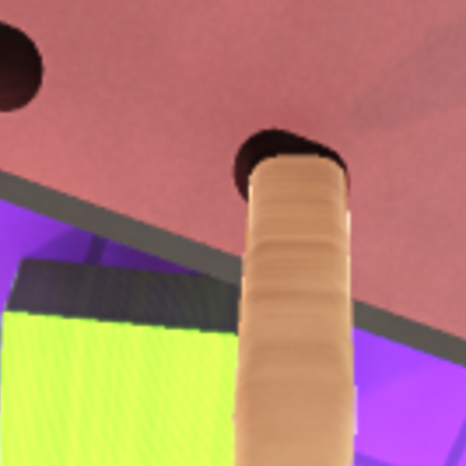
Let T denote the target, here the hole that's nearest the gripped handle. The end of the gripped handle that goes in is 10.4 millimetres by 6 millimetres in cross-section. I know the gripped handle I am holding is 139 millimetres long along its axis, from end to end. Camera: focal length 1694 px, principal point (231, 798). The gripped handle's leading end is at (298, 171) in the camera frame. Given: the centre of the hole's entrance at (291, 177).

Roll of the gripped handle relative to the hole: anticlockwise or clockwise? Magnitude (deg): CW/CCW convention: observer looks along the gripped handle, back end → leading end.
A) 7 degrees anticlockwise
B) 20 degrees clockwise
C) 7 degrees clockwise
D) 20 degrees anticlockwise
D
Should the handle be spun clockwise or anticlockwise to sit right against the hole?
clockwise
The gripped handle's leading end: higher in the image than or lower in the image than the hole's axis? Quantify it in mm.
Higher, 2 mm
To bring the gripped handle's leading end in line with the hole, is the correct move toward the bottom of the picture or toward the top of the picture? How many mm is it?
Down, 2 mm
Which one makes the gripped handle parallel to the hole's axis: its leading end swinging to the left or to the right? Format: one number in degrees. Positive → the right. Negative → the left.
-2
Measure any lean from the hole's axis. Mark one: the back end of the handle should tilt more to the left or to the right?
right
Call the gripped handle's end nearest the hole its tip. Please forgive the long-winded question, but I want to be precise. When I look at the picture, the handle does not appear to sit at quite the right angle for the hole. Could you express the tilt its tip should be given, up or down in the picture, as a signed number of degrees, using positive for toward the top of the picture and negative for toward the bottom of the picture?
-6°
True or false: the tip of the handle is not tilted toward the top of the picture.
False
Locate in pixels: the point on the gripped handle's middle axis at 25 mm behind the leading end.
(296, 264)
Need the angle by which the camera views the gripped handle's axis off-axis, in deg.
20 degrees
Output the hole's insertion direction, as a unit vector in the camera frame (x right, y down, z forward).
[0.00, -0.57, 0.82]
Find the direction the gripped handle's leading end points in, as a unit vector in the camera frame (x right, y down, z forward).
[0.04, -0.65, 0.76]
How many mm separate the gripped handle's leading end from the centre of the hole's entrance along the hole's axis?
Can't tell exactly when looking along the axis: roughly 0 to 12 mm. A side view would settle it.
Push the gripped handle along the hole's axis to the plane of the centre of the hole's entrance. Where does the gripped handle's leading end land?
(297, 160)
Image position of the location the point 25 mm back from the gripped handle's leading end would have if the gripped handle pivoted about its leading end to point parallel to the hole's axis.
(306, 239)
